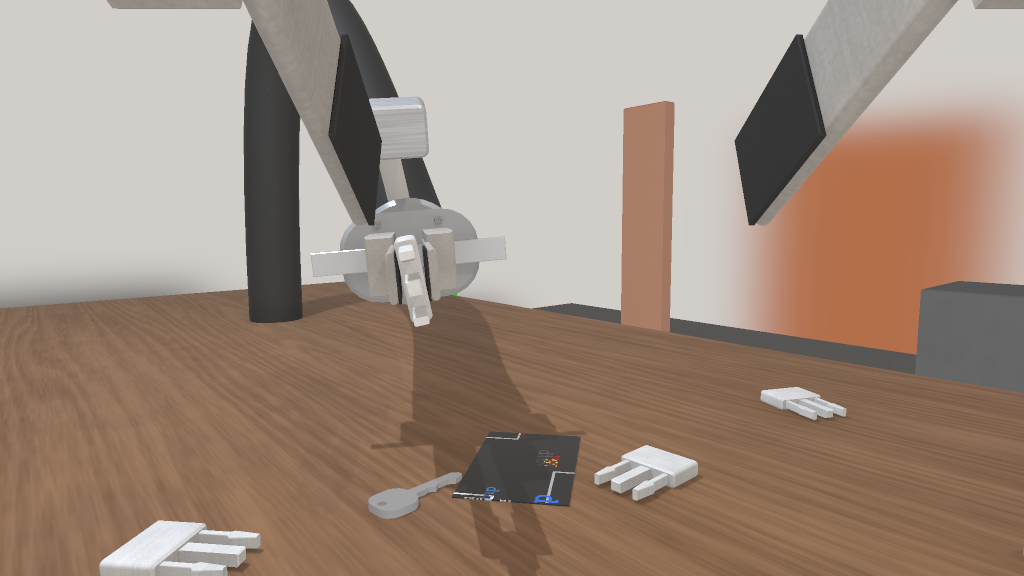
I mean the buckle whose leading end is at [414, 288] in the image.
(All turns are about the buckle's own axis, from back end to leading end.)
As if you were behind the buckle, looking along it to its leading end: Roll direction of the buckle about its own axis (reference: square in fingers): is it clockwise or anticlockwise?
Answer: clockwise
